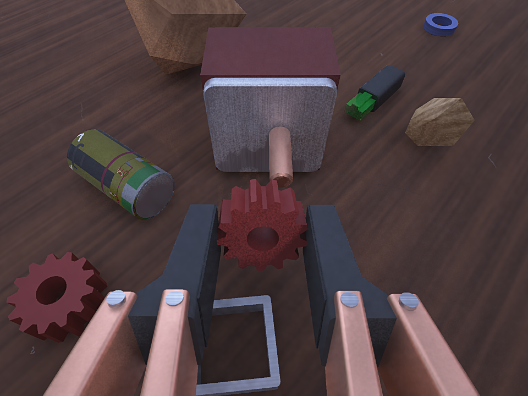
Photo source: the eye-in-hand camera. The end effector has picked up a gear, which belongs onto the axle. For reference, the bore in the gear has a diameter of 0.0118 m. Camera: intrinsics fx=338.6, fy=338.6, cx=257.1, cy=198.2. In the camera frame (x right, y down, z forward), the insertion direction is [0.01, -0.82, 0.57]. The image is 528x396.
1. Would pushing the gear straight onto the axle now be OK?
Not yet. Swing the gear's rear end 3° to the left and 22° further from the camera, pivoting on its leading end. Move the gear 8.4 mm to the right and 2.1 mm nearer to the camera. Then push it straight on.
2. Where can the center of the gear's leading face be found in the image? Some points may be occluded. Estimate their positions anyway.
[261, 214]
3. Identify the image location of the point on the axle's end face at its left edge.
[272, 182]
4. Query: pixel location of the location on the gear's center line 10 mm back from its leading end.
[262, 230]
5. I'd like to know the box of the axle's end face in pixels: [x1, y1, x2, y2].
[272, 176, 290, 187]
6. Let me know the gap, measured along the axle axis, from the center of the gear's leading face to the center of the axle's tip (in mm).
14.7
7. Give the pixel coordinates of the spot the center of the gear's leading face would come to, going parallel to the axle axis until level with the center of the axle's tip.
[261, 185]
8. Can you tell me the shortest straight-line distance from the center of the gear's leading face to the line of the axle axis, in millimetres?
8.7
